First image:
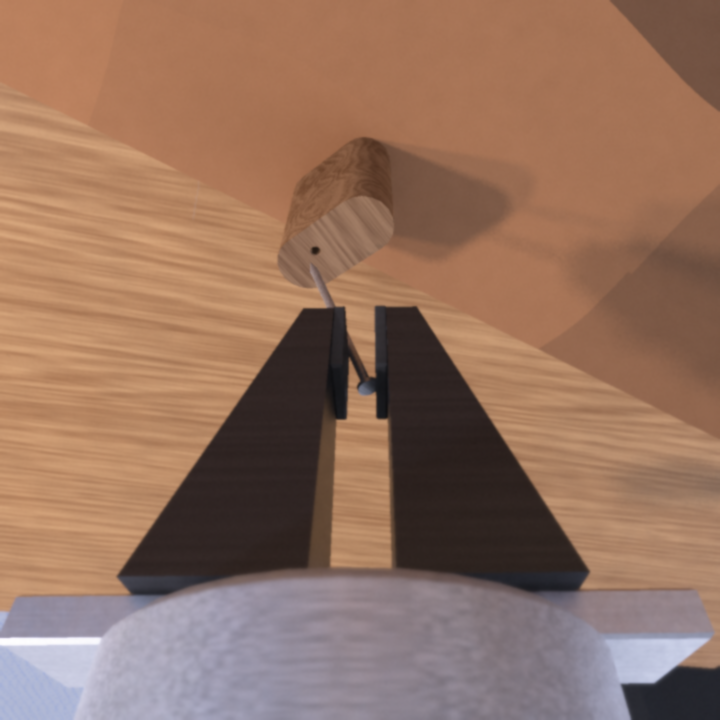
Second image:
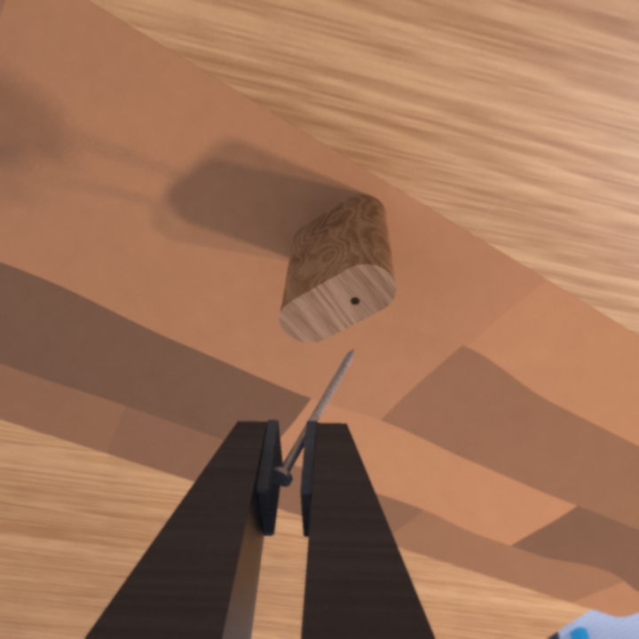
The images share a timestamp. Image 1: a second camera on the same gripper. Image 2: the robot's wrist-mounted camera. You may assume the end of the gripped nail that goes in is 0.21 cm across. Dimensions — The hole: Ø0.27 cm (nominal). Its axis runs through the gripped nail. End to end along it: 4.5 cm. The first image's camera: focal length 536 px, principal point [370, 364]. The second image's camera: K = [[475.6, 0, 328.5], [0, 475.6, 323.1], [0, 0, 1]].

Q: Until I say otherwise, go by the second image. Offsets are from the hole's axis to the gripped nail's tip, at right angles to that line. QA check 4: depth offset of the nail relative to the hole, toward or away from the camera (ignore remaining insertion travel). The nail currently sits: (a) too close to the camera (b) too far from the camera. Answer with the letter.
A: b

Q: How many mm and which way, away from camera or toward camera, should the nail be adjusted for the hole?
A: 5.1 mm toward the camera.

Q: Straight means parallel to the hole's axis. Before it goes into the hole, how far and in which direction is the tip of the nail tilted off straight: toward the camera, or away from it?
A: 6° away from the camera

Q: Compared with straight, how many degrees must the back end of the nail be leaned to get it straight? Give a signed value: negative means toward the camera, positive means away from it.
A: +6°

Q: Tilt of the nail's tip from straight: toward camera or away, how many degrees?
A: Away, 6°

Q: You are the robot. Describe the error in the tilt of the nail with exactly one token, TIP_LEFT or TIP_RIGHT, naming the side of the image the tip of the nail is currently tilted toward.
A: TIP_RIGHT

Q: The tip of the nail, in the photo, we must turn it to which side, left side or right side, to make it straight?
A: left
